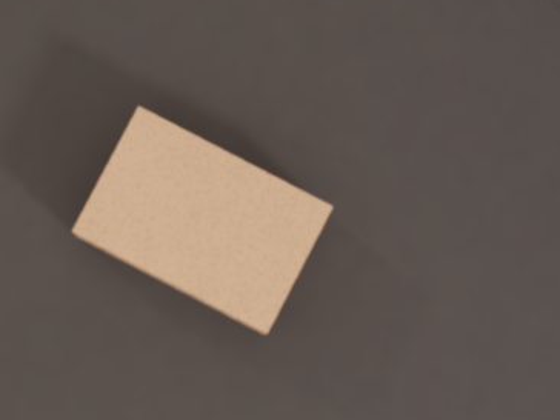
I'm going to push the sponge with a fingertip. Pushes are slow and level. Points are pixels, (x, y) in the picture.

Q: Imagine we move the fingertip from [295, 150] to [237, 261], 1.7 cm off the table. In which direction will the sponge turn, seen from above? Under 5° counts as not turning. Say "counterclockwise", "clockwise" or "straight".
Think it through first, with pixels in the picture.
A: In the picture, it goes mostly down.
The center of mass is at [202, 222].
The push's line passes right of the center of mass.
Pushing down, right of the center of mass, turns it clockwise.
Answer: clockwise
